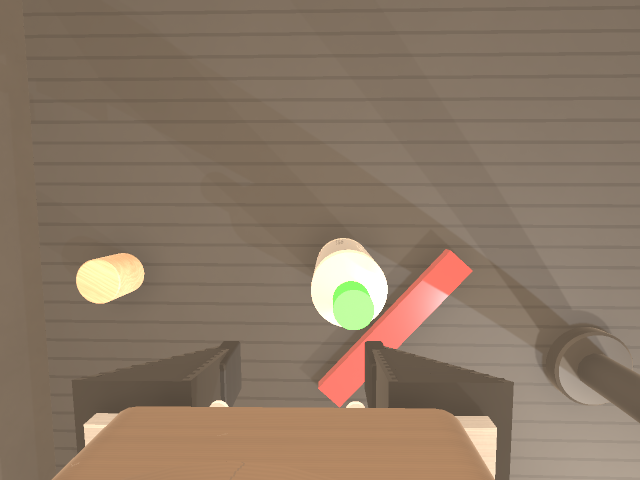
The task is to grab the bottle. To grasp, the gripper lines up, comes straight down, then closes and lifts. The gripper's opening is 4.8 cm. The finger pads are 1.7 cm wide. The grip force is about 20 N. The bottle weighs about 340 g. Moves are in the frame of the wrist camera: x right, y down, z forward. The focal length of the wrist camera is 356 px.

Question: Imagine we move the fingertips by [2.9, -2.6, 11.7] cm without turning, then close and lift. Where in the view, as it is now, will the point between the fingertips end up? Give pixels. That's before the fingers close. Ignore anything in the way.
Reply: [350, 271]

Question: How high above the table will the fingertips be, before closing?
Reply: 17.3 cm

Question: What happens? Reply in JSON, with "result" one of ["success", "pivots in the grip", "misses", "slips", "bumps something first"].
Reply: {"result": "slips"}
